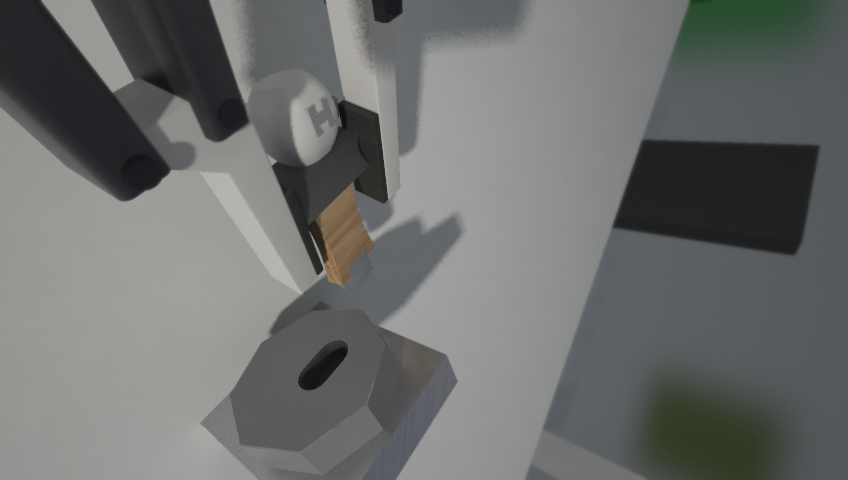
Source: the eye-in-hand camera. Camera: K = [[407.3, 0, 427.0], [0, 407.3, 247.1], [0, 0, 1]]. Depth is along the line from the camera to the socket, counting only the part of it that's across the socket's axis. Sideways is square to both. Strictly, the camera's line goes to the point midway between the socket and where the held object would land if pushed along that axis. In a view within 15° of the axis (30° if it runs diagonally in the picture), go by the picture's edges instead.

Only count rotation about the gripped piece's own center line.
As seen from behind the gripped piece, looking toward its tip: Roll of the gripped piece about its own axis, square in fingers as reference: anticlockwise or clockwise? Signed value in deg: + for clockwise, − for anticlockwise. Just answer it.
-7

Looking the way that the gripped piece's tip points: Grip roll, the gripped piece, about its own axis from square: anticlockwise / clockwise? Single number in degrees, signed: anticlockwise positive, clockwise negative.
+7

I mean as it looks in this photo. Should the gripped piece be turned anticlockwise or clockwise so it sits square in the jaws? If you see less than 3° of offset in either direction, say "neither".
Clockwise

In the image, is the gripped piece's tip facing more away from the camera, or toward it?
Away

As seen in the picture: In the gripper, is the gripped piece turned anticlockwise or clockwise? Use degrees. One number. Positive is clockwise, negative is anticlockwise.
-7
